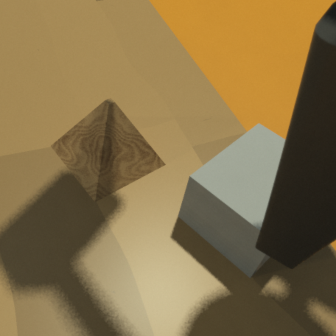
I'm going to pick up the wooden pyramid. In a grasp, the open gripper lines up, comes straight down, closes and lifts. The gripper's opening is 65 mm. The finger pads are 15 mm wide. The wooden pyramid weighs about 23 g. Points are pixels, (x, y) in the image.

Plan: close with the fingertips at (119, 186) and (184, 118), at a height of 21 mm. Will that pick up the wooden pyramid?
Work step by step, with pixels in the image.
Way in: clear.
Between the pads: nothing. They close 5 mm to the side of it.
Answer: No
